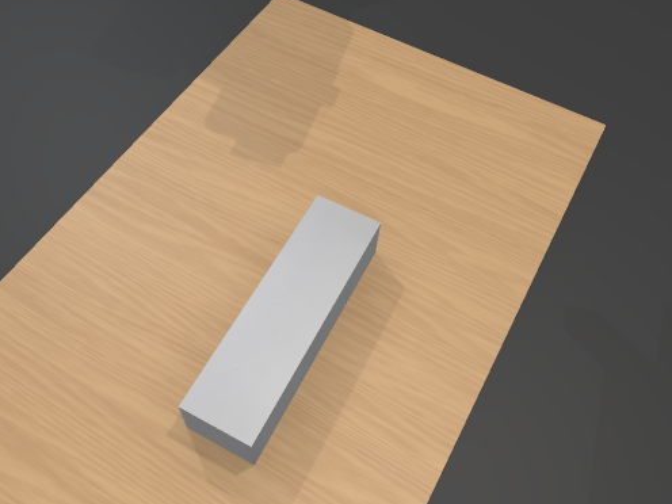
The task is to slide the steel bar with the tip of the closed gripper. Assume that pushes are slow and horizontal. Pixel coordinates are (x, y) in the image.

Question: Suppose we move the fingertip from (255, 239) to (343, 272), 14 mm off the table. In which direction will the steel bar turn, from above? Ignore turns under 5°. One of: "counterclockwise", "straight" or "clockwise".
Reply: clockwise
